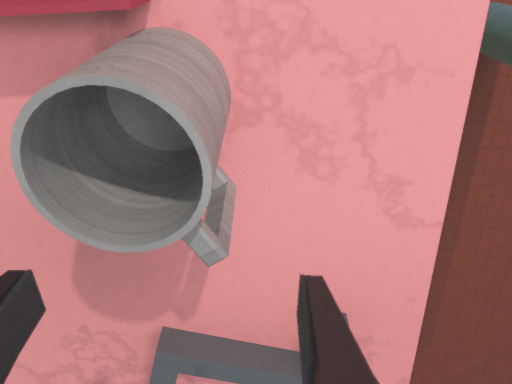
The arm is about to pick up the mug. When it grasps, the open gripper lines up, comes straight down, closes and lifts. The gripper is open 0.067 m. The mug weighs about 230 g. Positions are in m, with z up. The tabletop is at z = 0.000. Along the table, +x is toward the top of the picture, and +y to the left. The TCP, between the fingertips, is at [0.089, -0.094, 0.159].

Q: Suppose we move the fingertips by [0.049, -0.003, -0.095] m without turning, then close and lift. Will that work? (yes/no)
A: no

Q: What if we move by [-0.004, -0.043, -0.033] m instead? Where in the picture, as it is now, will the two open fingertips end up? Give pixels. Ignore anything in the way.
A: [218, 228] and [420, 231]

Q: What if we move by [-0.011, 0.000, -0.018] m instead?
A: [77, 273] and [291, 277]
